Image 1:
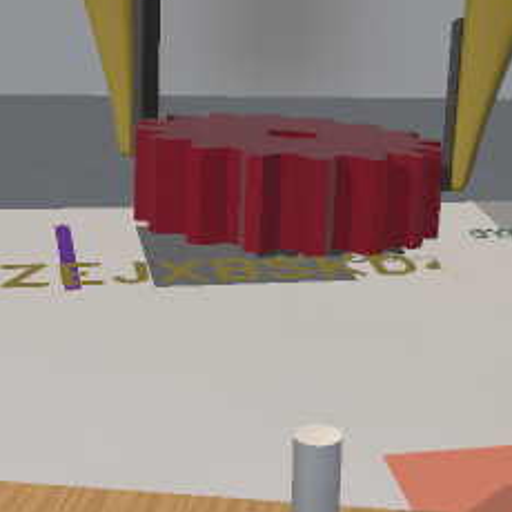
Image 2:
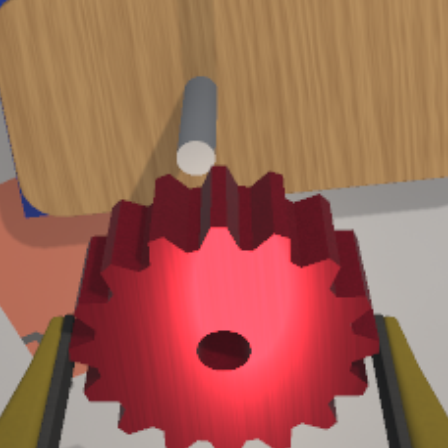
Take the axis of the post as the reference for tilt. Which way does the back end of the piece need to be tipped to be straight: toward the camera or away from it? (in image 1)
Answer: The back end needs to be tipped toward the camera.
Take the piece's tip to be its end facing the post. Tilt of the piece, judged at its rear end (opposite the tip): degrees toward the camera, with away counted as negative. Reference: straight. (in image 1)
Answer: -6°
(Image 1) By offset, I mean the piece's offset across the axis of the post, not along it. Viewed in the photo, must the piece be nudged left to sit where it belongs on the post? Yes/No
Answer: No
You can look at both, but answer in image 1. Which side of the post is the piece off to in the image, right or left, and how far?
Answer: Left, 5.9 mm
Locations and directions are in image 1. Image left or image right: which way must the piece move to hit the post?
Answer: Image right
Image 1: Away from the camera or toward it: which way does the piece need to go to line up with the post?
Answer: toward
